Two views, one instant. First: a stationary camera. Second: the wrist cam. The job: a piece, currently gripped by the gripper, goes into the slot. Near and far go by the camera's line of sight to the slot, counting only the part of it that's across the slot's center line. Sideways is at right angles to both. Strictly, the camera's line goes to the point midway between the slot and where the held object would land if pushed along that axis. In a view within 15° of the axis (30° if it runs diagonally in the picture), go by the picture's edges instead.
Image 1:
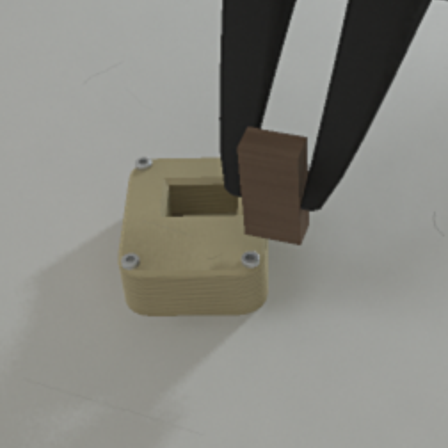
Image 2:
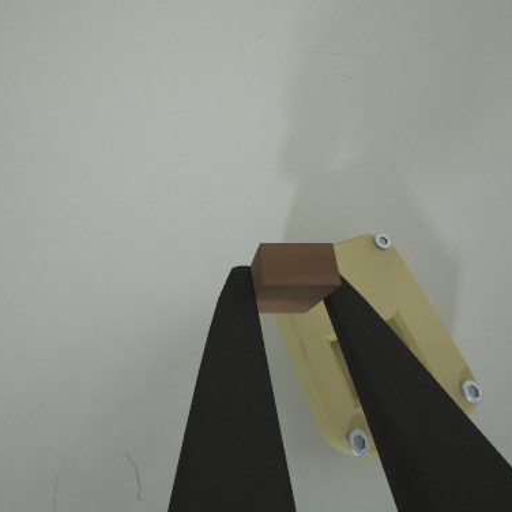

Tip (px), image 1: (277, 229)
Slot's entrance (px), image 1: (202, 196)
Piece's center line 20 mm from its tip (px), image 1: (274, 188)
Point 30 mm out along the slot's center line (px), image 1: (196, 136)
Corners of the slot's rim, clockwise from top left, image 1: (168, 181), (238, 180), (237, 211), (165, 212)
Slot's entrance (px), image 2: (377, 355)
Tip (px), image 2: (274, 296)
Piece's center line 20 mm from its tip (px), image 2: (284, 282)
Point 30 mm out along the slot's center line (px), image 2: (415, 345)
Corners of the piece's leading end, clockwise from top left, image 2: (244, 279), (300, 279), (305, 313), (246, 313)
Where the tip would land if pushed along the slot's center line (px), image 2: (270, 301)
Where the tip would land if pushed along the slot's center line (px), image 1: (277, 246)

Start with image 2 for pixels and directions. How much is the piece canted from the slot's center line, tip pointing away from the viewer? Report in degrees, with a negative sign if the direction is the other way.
-1

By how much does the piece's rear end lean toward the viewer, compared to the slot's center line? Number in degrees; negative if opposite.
-1

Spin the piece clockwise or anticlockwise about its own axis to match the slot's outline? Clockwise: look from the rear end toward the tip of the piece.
Anticlockwise

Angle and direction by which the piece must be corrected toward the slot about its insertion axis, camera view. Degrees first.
17° counterclockwise

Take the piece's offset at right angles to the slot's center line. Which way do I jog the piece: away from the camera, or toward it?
away
